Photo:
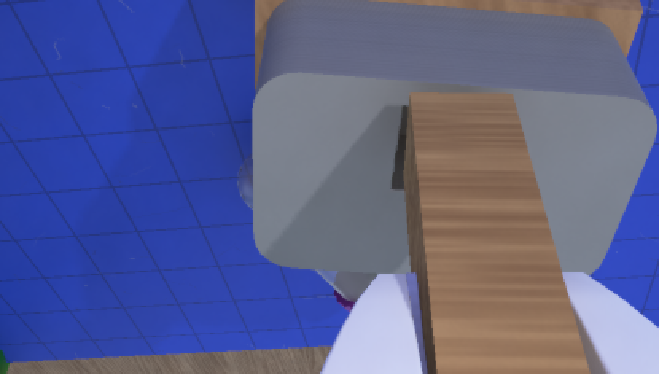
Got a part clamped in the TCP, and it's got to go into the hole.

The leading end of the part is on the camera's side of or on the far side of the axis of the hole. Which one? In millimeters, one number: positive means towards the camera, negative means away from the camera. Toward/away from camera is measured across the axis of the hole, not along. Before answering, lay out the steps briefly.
Tip at (455, 136), hole at (446, 153)
Gap along the axis ≈ 5.8 mm
Pushed straight in, it lands at (452, 121)
Its miss has a component of 31.1 px towards the camera
Scale that way ≈ 4.01 px/mm
Offset = 31.1 / 4.01 = 7.8 mm
Answer: 7.8

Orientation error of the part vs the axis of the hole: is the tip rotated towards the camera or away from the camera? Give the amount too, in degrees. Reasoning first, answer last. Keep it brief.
Tip at (455, 136)
50 mm back along its center line: (485, 318)
If it were straight, that would be at (485, 318)
The difference has a component of 0.0 px away from the camera
At about 4.37 px/mm, that's 0.0 / 4.37 = 0.0 mm
Its back end leans asin(0.0 / 50) = 0° that way
Answer: 0°

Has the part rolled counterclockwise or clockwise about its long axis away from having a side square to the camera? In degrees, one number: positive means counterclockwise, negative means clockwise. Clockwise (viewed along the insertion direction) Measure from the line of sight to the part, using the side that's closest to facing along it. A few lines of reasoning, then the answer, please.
Across its tip, its midline runs from (406, 136) to (504, 137)
Square to the camera, that would run from (407, 146) to (505, 127)
So it's rolled about 14° clockwise
Answer: -14

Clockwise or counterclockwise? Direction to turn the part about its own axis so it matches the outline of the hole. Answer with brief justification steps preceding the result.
Across its tip, its midline runs from (406, 136) to (504, 137)
Matched to the hole, that would run from (406, 133) to (504, 140)
So it's rolled about 4° counterclockwise
Answer: Clockwise

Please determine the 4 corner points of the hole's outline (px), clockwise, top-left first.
(403, 106), (506, 114), (485, 196), (390, 190)

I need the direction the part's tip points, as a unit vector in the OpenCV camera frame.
[0.00, -0.71, 0.71]

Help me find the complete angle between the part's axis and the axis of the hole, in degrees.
0
